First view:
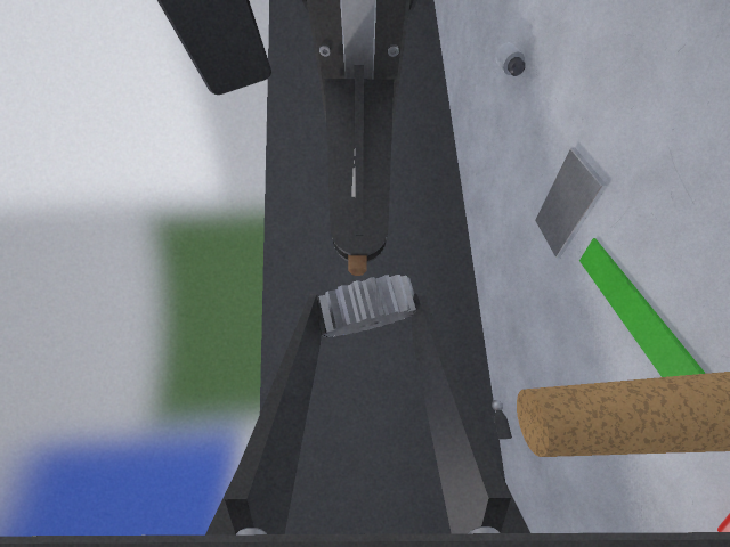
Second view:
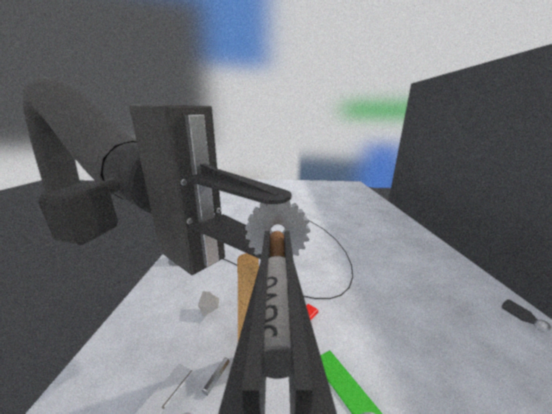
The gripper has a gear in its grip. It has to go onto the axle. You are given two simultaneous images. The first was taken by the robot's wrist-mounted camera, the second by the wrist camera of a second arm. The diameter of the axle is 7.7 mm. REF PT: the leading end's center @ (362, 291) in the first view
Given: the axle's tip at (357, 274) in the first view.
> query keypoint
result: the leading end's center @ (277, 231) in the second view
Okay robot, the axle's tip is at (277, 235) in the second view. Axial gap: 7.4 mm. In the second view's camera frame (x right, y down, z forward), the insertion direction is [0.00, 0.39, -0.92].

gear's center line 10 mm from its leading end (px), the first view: (368, 315)
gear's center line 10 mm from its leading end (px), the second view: (277, 228)
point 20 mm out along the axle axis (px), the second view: (276, 220)
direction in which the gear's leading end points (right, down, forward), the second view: [0.01, 0.16, -0.99]
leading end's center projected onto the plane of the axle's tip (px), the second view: (278, 237)
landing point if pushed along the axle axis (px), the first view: (362, 274)

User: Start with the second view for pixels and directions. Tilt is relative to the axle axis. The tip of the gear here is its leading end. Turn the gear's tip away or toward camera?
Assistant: away

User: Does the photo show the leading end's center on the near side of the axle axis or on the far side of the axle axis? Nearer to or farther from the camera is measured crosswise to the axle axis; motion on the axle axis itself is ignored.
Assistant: far side

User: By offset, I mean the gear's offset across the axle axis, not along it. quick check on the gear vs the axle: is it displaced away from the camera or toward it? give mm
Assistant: away from the camera, 2.0 mm
